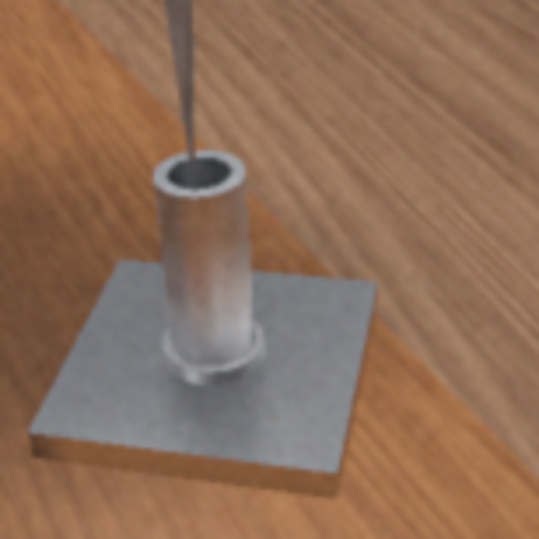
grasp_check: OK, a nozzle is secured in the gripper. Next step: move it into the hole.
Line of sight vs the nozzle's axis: 61 deg
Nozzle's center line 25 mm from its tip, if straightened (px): (180, 25)
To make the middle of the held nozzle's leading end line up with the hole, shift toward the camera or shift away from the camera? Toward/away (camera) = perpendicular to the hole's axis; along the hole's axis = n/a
Away
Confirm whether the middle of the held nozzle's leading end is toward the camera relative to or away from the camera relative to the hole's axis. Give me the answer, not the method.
Toward
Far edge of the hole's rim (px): (198, 157)
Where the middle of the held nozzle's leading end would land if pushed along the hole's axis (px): (200, 253)
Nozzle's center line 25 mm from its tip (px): (180, 25)
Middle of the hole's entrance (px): (199, 173)
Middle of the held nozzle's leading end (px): (191, 157)
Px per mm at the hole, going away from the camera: 2.4
